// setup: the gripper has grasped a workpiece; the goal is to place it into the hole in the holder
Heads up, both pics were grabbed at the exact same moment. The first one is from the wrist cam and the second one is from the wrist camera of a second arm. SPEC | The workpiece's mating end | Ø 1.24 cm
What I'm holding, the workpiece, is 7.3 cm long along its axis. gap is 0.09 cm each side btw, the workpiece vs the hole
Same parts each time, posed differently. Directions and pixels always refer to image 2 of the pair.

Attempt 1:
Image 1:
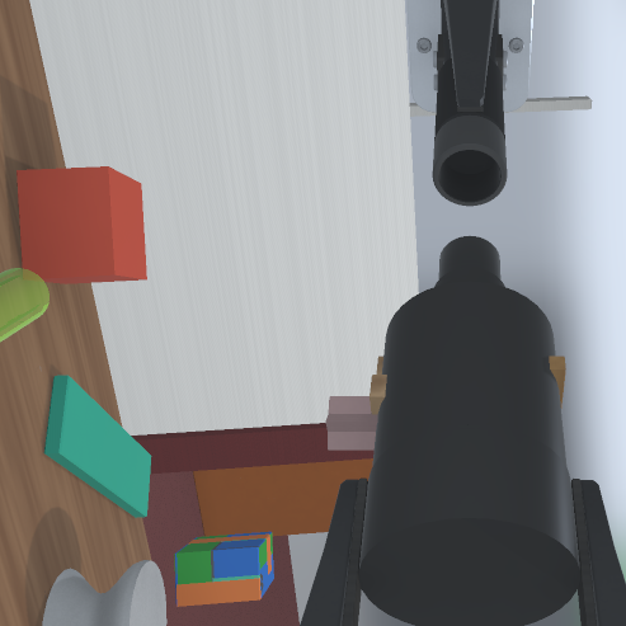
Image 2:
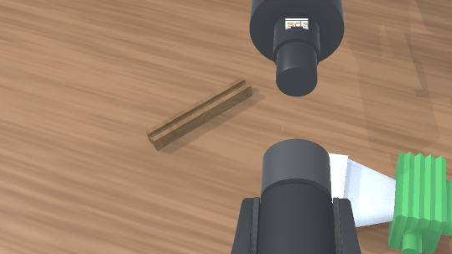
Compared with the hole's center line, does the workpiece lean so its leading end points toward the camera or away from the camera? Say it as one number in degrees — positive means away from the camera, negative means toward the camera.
0
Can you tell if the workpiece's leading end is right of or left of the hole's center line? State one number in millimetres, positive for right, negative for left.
0.0
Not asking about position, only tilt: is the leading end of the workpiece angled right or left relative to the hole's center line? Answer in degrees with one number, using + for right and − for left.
0
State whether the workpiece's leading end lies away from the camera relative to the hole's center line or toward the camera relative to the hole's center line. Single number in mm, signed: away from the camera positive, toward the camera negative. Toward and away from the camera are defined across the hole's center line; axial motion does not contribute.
0.0
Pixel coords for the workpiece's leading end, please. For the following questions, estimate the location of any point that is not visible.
(296, 82)

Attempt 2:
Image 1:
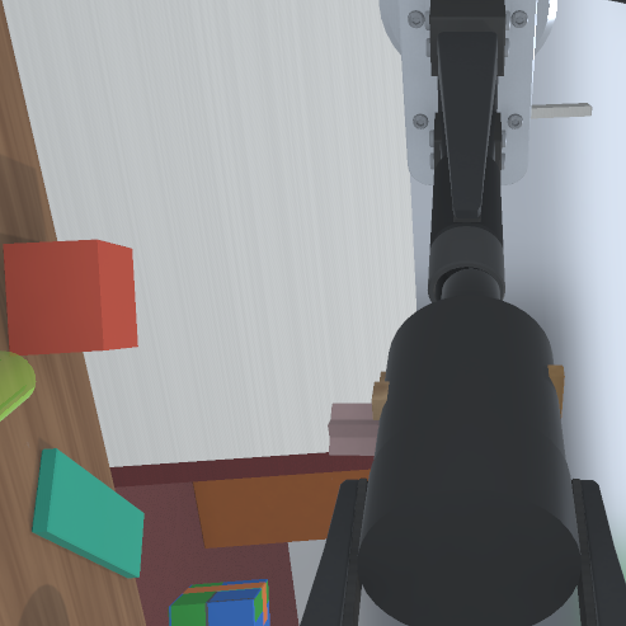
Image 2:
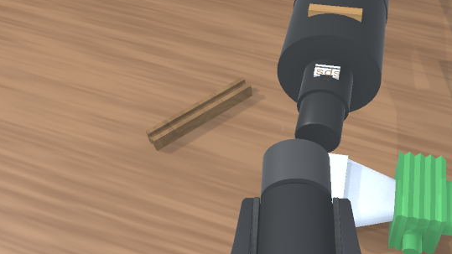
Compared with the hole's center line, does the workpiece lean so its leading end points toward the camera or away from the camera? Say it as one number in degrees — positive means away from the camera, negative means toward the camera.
0
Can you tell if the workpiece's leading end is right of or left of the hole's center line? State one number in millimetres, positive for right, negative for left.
5.5
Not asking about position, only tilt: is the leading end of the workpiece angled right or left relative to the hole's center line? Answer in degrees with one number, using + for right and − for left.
-9
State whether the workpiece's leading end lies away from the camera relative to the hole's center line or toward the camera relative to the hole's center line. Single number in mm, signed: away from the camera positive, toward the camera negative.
-0.8
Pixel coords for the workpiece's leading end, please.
(317, 139)

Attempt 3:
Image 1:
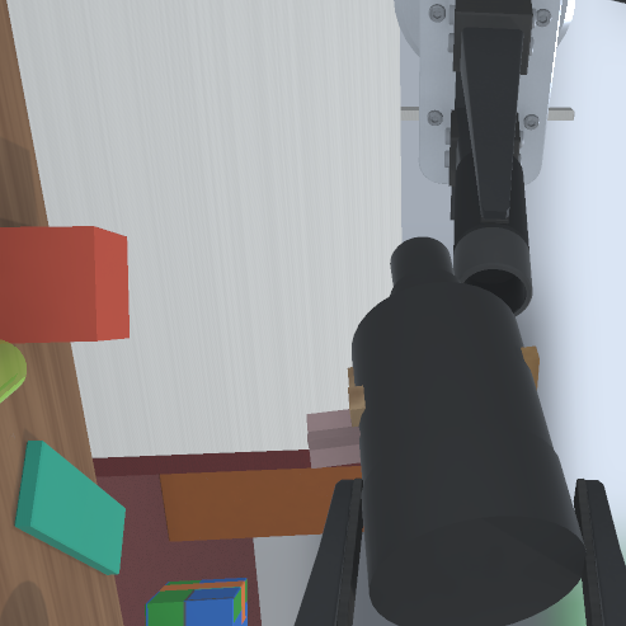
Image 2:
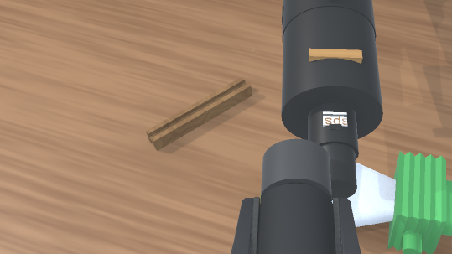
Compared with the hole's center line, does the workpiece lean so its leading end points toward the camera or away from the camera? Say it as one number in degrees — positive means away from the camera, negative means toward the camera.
9
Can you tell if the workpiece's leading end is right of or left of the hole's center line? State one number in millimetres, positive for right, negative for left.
10.1
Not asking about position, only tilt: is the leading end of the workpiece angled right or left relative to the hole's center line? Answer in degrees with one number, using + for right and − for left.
0
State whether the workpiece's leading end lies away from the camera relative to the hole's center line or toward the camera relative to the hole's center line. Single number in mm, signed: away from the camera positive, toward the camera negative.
16.1
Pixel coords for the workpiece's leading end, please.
(335, 190)

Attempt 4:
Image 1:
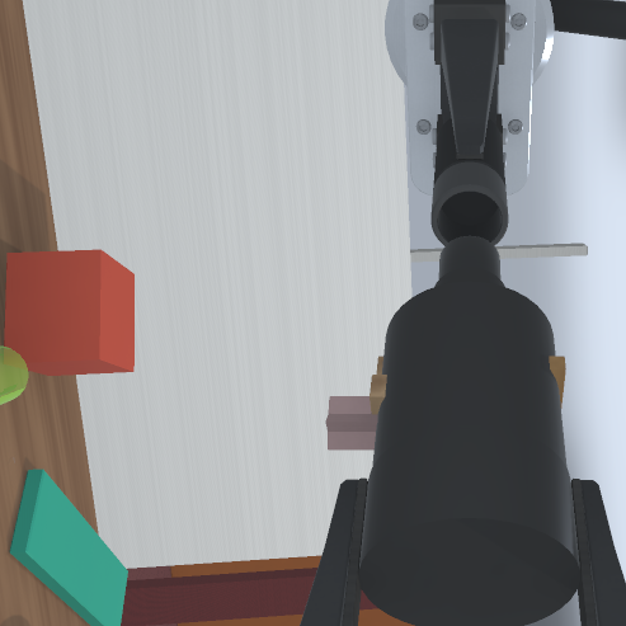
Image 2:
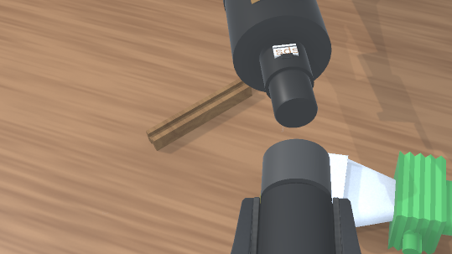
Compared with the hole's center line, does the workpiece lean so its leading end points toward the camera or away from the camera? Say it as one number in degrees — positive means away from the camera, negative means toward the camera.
0
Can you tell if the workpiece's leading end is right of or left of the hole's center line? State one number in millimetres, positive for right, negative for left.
0.0
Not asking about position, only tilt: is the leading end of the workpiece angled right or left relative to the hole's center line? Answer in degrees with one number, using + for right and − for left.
10
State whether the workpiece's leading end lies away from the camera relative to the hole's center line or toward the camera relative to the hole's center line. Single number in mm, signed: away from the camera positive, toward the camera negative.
0.0
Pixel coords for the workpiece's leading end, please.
(296, 113)

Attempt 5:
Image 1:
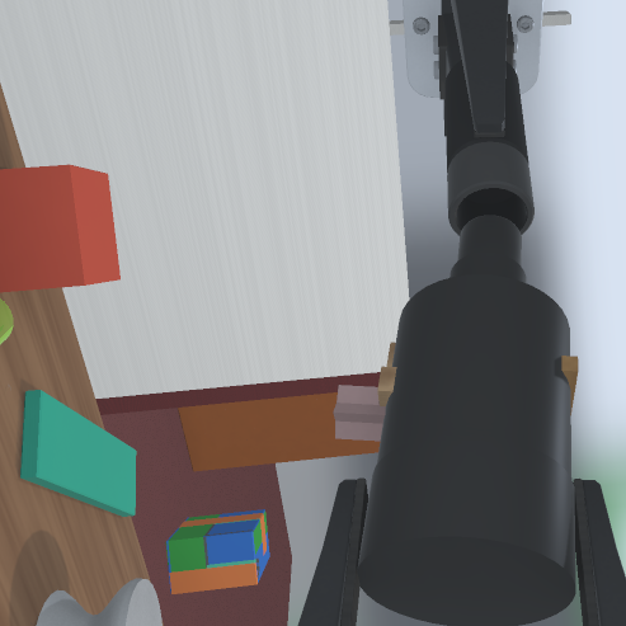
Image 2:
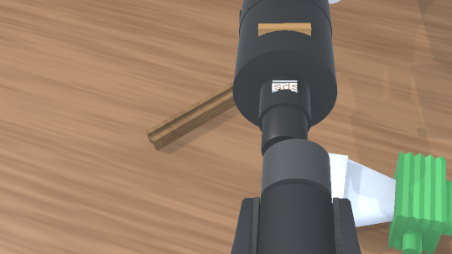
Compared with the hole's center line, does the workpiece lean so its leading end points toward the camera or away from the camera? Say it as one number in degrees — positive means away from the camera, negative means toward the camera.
-6
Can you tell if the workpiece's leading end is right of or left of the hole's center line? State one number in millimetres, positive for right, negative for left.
-3.1
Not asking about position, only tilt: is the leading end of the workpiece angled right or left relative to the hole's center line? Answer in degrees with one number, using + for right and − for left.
1
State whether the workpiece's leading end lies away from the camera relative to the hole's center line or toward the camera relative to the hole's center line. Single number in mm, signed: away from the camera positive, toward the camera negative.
0.2
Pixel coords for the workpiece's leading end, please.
(284, 152)
